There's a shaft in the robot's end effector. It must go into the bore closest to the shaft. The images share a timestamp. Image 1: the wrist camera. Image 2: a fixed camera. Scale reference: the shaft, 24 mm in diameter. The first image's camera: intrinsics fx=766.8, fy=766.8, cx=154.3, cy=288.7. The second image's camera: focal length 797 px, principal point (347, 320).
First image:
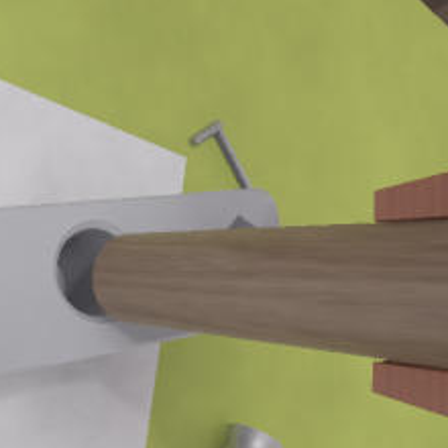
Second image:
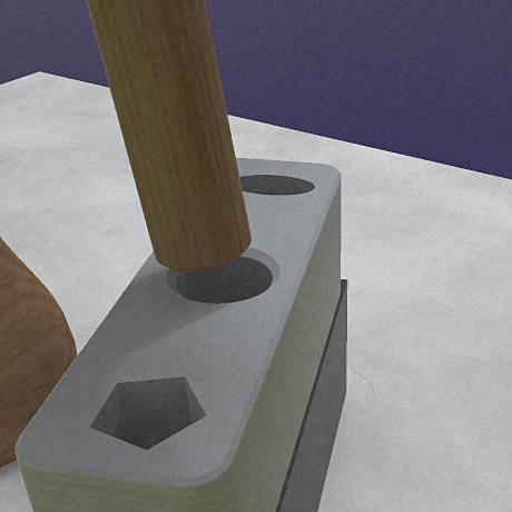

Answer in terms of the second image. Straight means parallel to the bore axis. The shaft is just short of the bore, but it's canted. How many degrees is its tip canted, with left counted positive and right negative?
-6°
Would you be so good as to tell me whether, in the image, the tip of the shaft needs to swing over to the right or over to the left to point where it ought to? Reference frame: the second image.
It needs to swing 6° over to the left.
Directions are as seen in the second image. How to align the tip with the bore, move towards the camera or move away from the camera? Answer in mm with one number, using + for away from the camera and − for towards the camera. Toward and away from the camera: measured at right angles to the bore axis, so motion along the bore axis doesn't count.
2
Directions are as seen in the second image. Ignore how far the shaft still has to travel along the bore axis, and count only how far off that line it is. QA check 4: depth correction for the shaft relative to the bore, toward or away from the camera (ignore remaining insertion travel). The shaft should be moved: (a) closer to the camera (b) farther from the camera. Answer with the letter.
b
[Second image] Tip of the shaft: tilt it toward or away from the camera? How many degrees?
Away, 5°
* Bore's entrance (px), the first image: (100, 271)
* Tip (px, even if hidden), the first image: (127, 277)
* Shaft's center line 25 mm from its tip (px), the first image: (181, 280)
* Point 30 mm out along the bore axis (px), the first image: (163, 256)
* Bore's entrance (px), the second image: (223, 272)
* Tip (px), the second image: (205, 253)
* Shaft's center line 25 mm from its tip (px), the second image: (182, 156)
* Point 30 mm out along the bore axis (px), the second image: (213, 163)
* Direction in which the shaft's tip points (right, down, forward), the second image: [0.12, 0.85, 0.51]
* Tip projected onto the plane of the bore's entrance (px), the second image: (207, 279)
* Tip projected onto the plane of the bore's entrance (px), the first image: (113, 280)
